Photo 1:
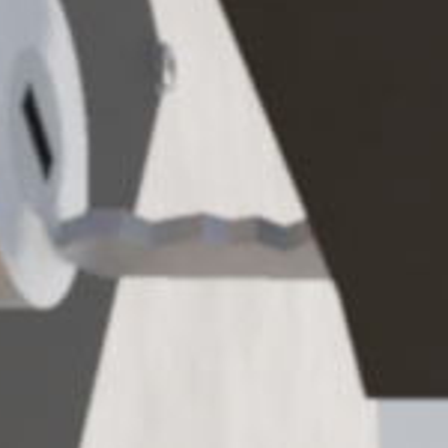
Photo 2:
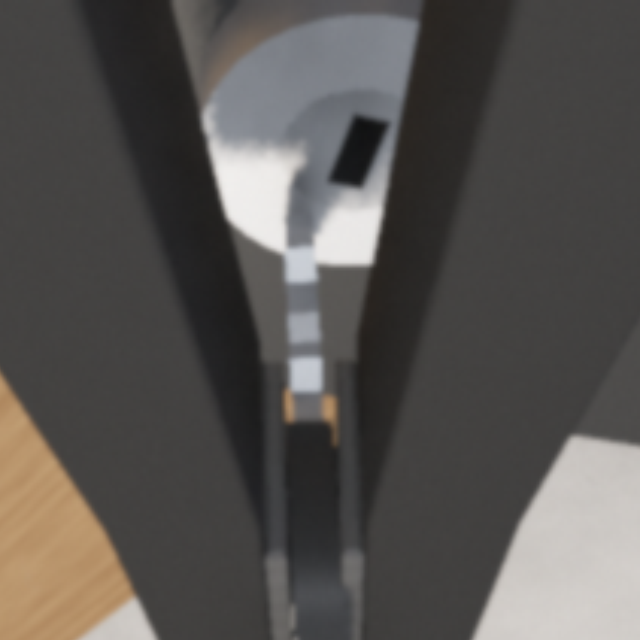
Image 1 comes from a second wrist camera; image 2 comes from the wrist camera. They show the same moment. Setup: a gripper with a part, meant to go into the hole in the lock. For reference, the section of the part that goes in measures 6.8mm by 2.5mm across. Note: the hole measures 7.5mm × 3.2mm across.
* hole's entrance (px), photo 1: [37, 133]
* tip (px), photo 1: [61, 242]
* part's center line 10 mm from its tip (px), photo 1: [189, 244]
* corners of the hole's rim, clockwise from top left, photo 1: [28, 79], [53, 159], [45, 186], [20, 105]
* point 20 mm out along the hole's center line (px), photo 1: [301, 129]
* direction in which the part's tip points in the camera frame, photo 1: [-1.00, -0.01, -0.08]
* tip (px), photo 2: [298, 221]
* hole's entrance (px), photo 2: [358, 152]
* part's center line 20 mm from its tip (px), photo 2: [308, 423]
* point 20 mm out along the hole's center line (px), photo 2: [368, 348]
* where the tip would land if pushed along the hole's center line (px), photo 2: [298, 219]
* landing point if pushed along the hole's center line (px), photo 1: [58, 242]
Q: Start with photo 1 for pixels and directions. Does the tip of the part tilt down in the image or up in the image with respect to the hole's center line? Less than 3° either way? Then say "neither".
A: neither
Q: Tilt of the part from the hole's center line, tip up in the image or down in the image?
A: up
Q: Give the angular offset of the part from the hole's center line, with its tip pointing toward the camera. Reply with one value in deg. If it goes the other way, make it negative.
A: 5
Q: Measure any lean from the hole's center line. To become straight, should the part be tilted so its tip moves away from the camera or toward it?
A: It should be tilted so its tip moves away from the camera.
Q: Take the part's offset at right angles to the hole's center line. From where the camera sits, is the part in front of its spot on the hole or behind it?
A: behind
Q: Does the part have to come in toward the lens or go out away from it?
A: in
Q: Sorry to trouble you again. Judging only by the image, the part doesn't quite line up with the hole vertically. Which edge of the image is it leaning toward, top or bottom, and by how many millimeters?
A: Bottom, 8.3 mm
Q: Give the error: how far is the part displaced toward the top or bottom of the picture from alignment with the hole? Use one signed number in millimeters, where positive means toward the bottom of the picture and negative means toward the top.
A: +8.3 mm
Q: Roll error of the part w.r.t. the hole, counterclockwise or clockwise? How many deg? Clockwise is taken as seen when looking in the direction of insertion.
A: counterclockwise, 17°
